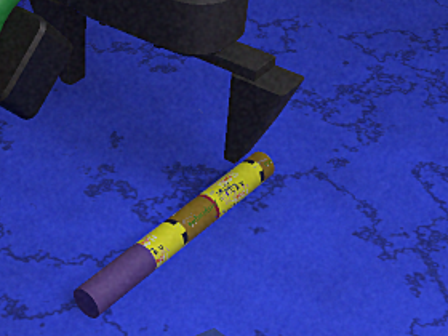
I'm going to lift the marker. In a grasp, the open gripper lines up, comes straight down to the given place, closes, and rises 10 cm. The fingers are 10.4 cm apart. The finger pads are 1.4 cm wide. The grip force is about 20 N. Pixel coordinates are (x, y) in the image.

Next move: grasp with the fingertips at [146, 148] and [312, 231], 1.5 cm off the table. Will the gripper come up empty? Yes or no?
Yes
